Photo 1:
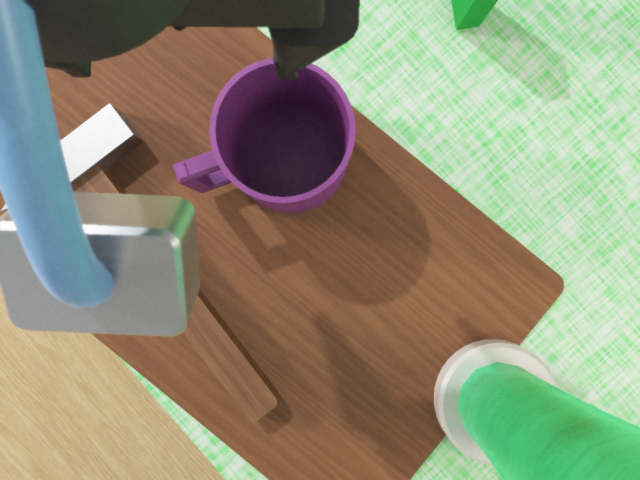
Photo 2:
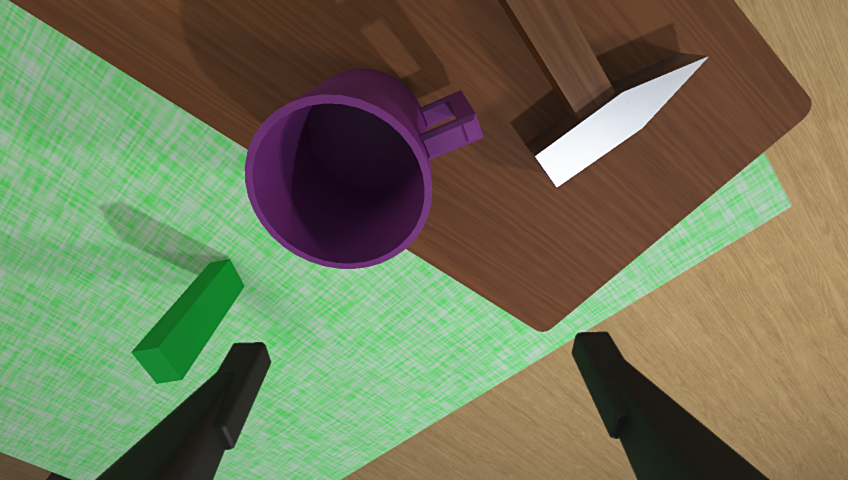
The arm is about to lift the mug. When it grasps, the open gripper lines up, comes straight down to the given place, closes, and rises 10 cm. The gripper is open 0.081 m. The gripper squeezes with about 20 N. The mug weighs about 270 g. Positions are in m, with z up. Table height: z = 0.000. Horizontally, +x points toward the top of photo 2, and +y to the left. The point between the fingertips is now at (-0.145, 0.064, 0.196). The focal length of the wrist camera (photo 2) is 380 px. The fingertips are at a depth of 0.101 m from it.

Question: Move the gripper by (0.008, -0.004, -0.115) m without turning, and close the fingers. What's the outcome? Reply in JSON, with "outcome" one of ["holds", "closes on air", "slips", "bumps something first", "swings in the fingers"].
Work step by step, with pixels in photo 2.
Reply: Open fingertips: (350, 174) and (505, 168)
Their height above the table: 0.081 m
Way in: clear.
The fingers overlap it by 0.024 m from their tips.
Width at the pads: 0.003 m
Once gripped, the pads press on it about 5° from head-on.
Weight: about 270 g
Center of mass: (366, 150), 0.035 m horizontally from the middle of where it's gripped
The pads can hold that.
Answer: {"outcome": "holds"}
